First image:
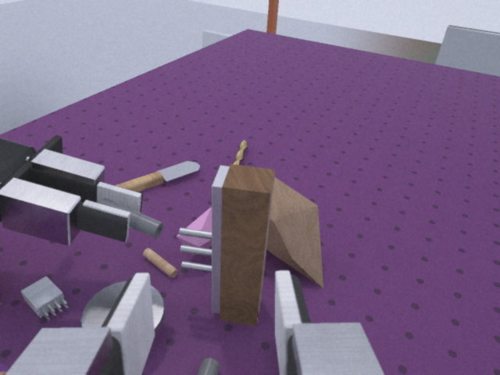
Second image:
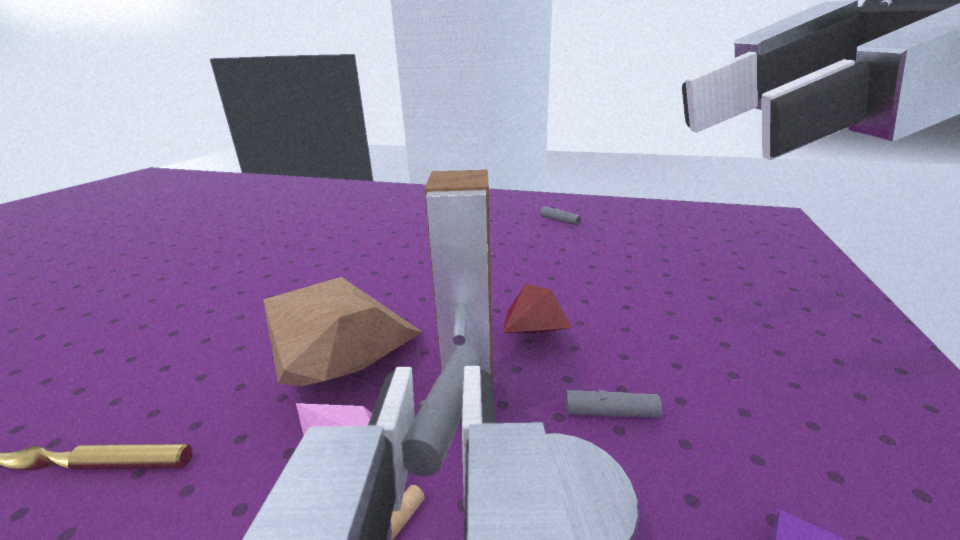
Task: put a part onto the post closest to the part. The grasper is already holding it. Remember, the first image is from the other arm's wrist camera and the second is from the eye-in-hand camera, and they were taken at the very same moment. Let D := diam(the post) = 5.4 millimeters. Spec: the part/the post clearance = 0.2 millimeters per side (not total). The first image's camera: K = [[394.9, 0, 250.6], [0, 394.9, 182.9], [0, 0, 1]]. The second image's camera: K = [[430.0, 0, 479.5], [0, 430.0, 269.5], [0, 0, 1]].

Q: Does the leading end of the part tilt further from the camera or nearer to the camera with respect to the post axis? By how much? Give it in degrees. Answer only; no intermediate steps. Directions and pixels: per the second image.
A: 5° further

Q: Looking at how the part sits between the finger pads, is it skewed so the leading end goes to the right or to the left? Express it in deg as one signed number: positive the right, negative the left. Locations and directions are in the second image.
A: 15
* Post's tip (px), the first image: (180, 231)
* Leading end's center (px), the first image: (159, 230)
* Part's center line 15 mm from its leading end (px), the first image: (141, 223)
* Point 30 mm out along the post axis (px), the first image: (141, 225)
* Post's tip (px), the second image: (459, 340)
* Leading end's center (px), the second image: (466, 361)
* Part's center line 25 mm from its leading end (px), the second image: (446, 401)
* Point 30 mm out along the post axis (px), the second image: (455, 390)
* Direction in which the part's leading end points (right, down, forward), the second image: [0.23, -0.35, 0.91]
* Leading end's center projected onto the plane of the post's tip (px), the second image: (467, 338)
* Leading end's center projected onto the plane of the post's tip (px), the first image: (178, 233)
